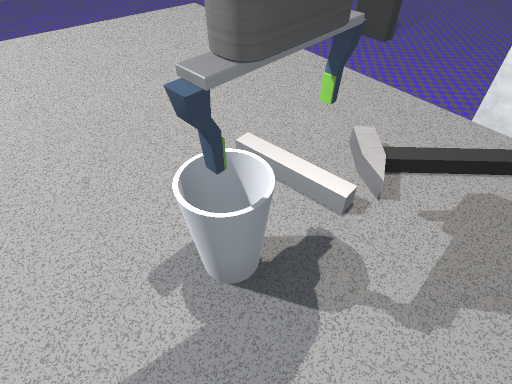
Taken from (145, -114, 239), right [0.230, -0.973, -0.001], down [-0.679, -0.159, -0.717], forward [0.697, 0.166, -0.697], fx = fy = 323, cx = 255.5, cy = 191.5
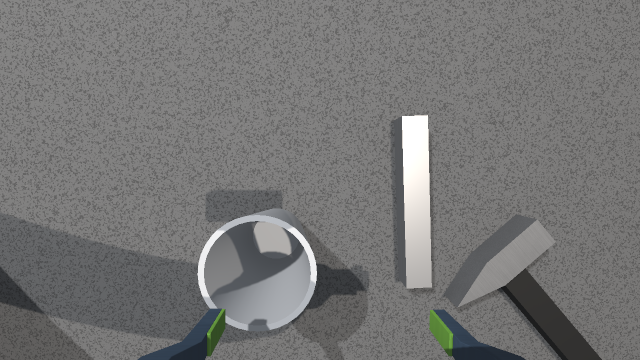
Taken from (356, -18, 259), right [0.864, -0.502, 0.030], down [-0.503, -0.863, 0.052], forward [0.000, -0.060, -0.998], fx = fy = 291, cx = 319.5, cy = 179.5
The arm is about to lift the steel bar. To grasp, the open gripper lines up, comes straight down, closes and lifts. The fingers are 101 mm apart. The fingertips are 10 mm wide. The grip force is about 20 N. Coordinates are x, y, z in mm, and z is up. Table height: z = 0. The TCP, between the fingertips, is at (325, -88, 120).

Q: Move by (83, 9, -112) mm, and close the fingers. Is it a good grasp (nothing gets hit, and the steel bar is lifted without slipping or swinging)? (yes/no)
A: yes

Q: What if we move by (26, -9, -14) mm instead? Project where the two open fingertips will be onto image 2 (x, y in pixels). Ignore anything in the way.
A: (283, 294) and (467, 295)

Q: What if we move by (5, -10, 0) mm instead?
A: (246, 330) and (448, 331)

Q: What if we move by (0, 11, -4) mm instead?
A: (216, 296) and (415, 297)

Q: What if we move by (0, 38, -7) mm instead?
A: (190, 249) and (388, 251)

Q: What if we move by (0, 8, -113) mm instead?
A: (258, 242) and (373, 244)

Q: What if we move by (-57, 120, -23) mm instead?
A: (30, 164) and (218, 168)
